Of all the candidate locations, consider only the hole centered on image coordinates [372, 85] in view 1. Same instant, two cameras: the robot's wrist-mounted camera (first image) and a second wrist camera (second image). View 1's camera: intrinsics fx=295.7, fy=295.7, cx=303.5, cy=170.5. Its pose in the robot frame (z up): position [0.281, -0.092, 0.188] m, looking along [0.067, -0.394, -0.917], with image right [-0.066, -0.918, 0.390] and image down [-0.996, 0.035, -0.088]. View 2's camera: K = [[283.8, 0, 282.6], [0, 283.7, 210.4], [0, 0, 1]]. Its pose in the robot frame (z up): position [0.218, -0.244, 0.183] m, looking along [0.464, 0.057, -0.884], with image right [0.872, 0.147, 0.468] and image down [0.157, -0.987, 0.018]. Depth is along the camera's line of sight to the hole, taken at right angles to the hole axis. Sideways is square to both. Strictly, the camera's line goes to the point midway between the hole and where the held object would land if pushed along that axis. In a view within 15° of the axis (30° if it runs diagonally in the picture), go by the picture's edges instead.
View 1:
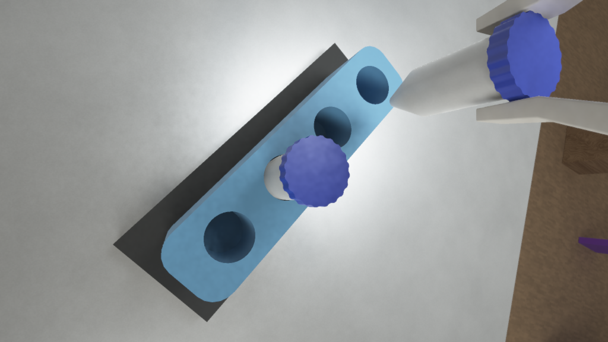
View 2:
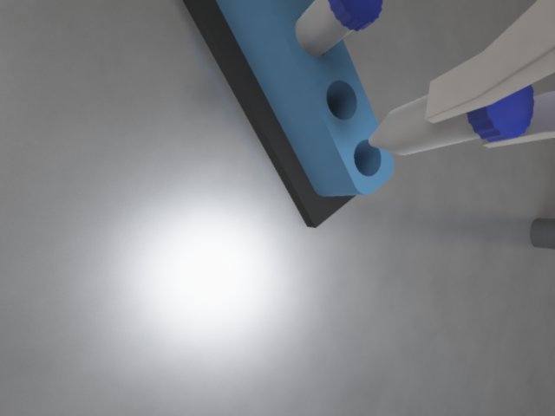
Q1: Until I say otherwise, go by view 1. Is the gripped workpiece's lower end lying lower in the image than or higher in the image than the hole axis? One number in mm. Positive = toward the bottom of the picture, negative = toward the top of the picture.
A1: 13
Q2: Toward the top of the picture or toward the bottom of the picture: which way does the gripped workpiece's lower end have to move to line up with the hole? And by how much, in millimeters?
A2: 13 mm up
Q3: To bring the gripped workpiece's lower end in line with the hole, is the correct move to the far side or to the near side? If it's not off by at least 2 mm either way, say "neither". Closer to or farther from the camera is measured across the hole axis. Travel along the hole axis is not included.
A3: far side
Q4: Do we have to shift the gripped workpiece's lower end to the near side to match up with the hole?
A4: no
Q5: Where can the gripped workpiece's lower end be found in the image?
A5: (393, 101)
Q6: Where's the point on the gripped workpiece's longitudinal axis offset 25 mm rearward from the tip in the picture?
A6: (433, 88)
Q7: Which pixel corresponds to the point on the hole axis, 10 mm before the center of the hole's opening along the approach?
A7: (384, 78)
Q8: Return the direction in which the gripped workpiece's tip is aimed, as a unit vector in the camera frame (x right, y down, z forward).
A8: [-0.39, 0.00, 0.92]
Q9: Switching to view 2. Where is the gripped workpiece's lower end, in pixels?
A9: (372, 141)
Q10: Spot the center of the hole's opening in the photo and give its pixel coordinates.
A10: (367, 158)
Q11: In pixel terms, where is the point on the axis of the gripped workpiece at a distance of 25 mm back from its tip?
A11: (411, 128)
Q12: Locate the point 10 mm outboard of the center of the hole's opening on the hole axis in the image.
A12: (380, 155)
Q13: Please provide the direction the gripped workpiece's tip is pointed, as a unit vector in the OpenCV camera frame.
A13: [-0.39, 0.00, 0.92]
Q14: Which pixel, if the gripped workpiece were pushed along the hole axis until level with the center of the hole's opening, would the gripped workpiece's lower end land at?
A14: (349, 147)
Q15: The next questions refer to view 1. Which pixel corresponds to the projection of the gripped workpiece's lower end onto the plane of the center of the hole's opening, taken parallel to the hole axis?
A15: (371, 111)
